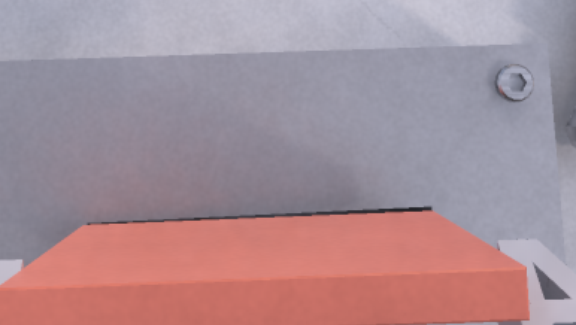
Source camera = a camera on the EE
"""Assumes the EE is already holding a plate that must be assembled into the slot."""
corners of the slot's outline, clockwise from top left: (87, 223), (432, 206), (435, 250), (88, 268)

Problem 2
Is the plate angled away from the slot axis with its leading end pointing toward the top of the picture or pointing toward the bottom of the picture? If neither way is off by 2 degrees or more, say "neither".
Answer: up

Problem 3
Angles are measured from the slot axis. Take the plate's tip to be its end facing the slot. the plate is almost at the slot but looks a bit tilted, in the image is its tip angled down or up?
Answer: its tip is angled up.
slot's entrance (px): (263, 236)
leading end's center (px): (258, 235)
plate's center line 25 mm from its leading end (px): (259, 257)
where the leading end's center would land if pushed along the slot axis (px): (252, 233)
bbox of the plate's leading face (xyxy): [83, 210, 435, 259]

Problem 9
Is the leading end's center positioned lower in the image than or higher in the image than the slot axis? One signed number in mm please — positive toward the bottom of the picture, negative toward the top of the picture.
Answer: -0.4
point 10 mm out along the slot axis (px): (275, 239)

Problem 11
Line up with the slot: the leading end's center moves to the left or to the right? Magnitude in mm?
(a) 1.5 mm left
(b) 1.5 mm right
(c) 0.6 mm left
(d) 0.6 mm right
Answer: b

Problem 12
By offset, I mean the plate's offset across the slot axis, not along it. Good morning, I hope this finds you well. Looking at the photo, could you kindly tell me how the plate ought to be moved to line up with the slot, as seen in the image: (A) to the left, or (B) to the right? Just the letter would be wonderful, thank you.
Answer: B
